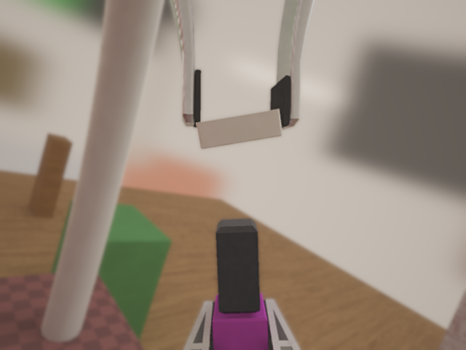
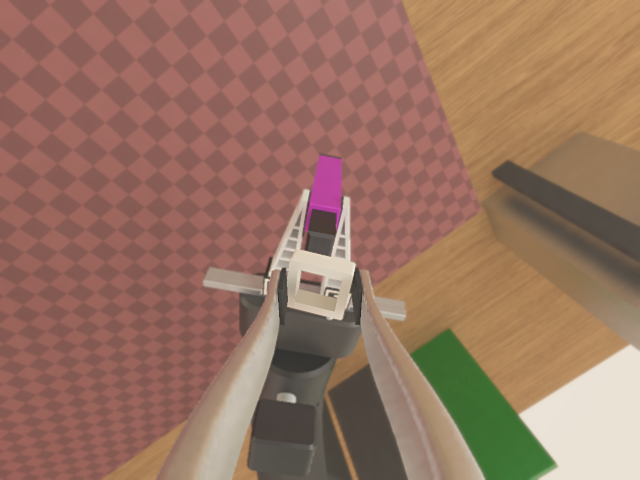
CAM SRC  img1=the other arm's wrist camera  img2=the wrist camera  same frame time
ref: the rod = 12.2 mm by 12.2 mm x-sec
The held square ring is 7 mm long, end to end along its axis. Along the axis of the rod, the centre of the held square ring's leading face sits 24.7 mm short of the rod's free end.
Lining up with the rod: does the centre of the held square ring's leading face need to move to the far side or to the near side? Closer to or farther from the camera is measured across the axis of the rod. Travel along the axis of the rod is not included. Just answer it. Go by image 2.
far side
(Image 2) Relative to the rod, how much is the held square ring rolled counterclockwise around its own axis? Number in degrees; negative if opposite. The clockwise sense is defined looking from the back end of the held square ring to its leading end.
1.1
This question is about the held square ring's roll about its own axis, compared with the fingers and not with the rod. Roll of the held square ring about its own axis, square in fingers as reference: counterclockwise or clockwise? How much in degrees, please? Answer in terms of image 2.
8.3° clockwise
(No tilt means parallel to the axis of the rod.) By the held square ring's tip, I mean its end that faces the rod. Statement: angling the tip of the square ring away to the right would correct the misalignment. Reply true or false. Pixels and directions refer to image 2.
false
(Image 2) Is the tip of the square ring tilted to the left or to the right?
The tip is tilted to the right.
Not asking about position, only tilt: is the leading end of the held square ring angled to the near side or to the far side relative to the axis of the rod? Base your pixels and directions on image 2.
near side
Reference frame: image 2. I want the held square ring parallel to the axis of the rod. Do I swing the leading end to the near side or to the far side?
far side
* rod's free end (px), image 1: [236, 222]
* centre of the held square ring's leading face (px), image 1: [239, 140]
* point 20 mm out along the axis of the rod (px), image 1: [234, 156]
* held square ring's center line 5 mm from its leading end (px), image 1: [237, 123]
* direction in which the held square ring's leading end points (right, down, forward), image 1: [0.16, 0.97, 0.18]
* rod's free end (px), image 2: [319, 246]
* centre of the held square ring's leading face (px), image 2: [320, 278]
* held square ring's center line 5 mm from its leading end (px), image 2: [318, 287]
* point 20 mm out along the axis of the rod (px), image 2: [316, 272]
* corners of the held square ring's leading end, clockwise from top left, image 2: [295, 248], [356, 262], [344, 307], [289, 293]
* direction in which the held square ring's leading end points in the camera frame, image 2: [0.20, -0.54, 0.82]
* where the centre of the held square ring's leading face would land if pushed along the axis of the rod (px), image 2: [323, 245]
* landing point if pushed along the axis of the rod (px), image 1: [242, 221]
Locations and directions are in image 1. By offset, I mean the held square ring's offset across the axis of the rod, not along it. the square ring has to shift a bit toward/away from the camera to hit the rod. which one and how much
toward, 1.0 mm
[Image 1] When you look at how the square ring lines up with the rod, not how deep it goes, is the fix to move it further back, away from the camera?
No
